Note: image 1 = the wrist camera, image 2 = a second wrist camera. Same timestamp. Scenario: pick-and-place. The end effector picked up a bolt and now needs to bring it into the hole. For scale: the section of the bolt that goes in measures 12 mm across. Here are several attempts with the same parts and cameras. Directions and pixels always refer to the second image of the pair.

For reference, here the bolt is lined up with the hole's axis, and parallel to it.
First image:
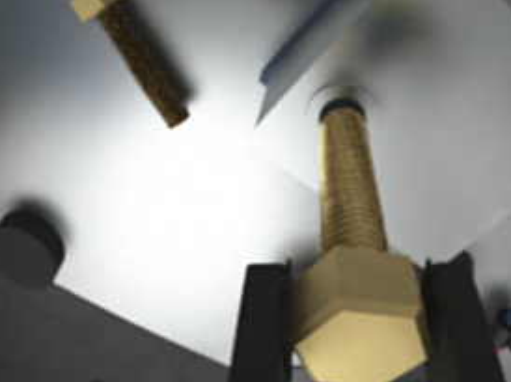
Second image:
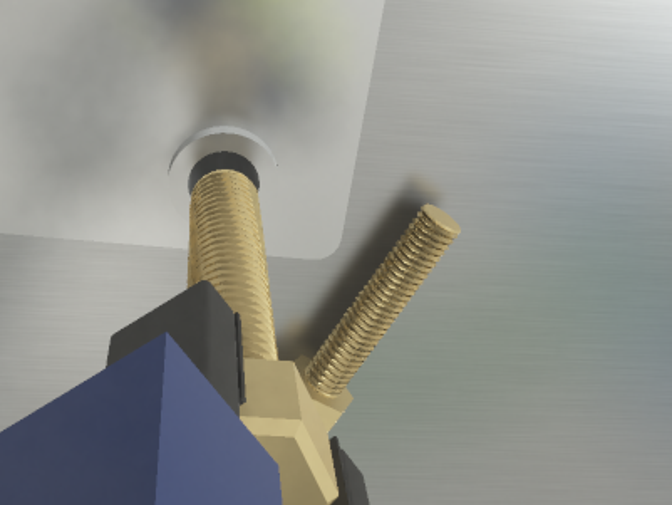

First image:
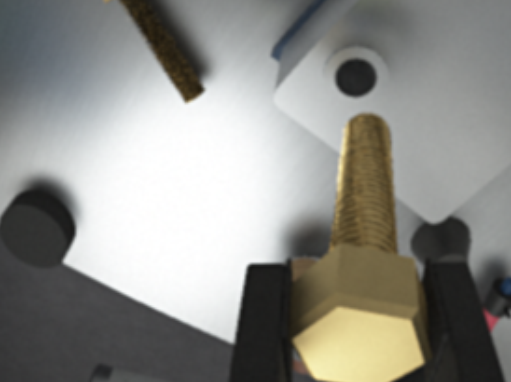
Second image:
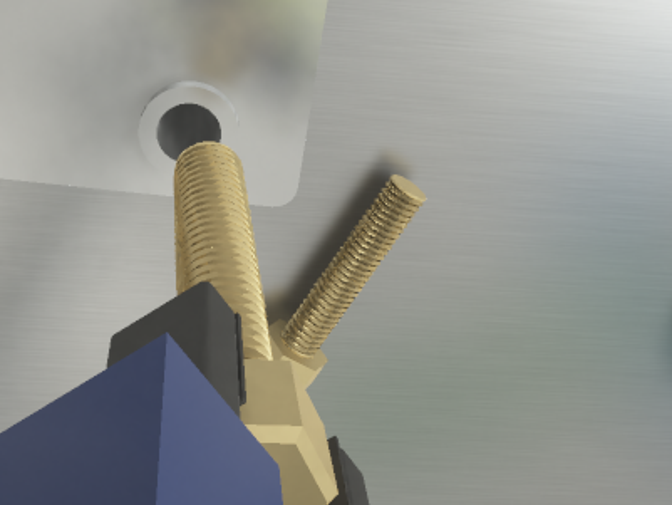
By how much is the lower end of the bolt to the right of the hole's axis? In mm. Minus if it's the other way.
4.1
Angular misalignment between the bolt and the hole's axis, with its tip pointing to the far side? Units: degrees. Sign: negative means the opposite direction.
-6

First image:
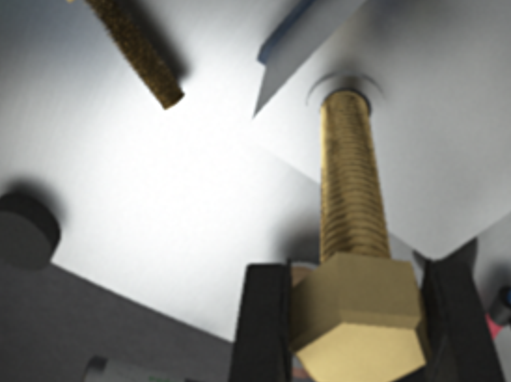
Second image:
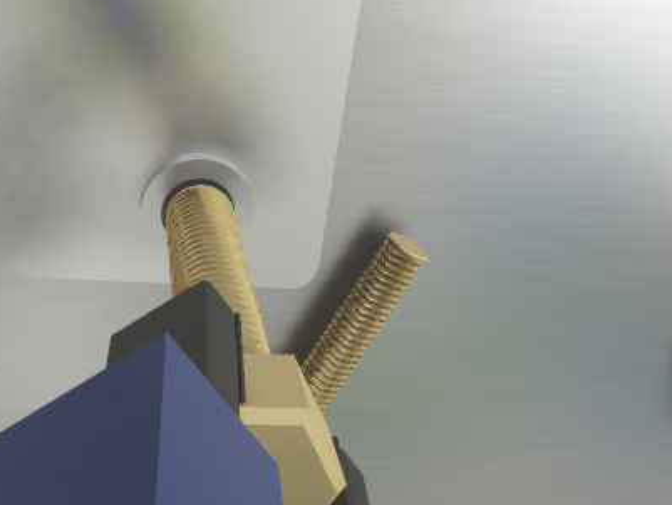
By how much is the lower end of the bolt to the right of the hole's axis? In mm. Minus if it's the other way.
0.2
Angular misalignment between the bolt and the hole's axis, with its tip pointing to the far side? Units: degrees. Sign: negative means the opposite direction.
0

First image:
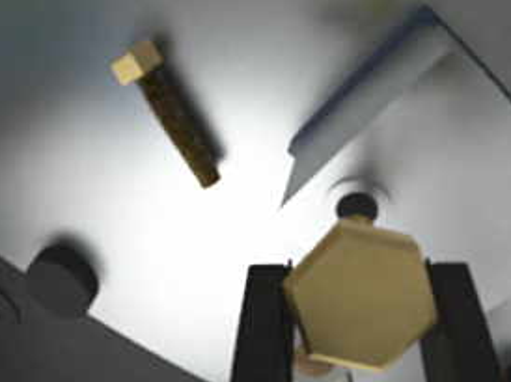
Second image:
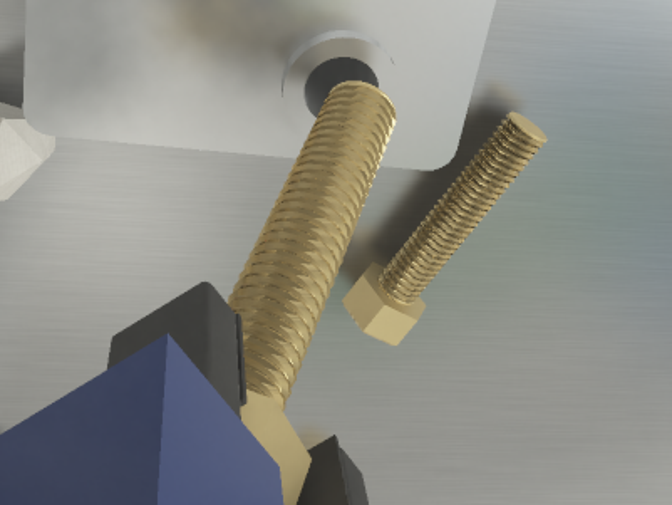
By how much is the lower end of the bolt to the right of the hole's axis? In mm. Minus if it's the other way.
2.3
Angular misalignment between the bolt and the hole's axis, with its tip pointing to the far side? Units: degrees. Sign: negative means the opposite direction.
-7
